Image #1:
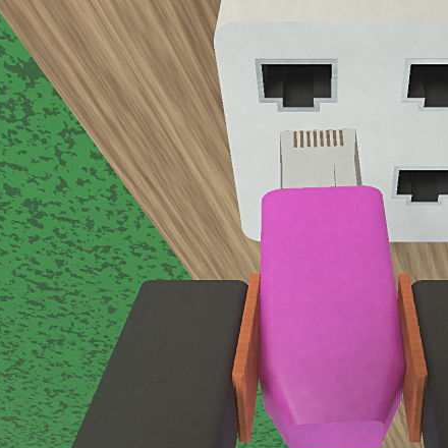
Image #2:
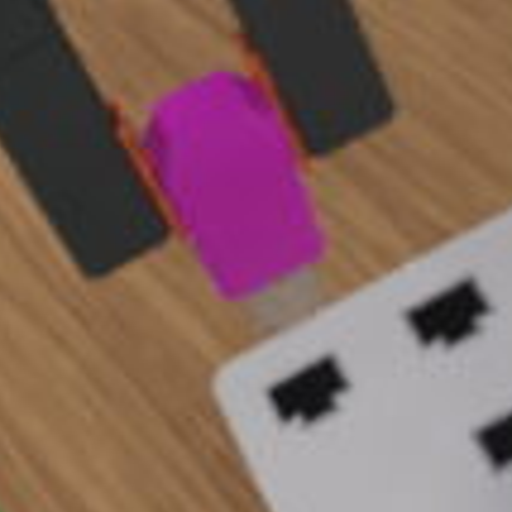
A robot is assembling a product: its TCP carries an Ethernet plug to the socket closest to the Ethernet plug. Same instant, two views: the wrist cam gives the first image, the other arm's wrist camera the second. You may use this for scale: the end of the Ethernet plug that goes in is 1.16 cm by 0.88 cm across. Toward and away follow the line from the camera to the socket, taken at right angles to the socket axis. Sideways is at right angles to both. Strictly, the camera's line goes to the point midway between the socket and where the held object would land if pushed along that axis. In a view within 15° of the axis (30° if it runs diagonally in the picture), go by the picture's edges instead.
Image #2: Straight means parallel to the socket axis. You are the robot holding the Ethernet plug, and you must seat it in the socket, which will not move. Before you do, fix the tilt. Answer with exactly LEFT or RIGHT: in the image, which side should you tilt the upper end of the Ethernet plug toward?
LEFT

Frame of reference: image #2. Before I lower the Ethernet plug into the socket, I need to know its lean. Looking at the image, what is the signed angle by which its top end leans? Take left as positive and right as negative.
-3°

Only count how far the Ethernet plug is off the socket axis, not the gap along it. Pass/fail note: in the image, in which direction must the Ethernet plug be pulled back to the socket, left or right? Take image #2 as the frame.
Left

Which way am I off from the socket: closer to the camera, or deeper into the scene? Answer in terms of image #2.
Deeper into the scene.
